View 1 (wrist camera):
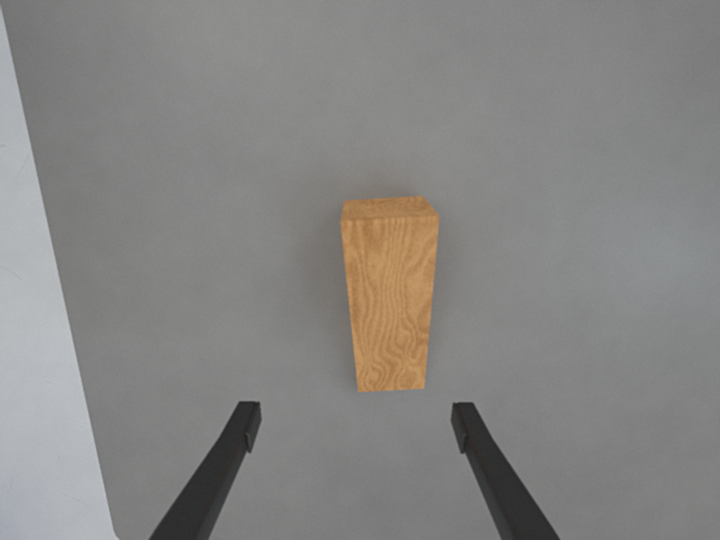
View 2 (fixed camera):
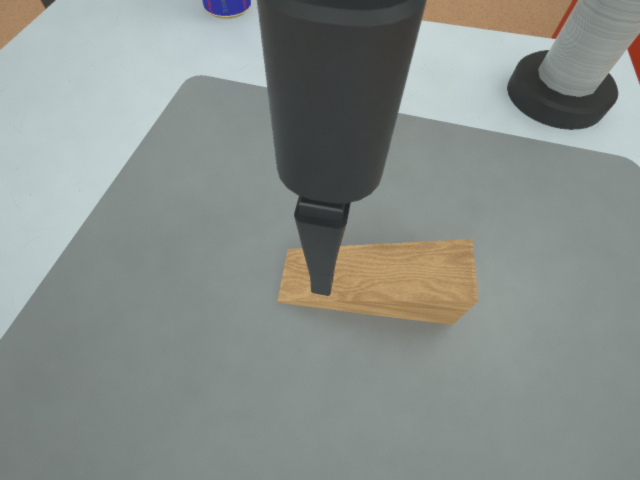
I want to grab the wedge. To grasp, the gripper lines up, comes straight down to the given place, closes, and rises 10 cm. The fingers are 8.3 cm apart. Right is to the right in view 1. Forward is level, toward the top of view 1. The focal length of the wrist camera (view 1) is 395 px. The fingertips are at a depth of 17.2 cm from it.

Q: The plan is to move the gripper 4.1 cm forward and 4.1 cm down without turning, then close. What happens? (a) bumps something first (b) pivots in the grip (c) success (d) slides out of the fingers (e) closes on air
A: c
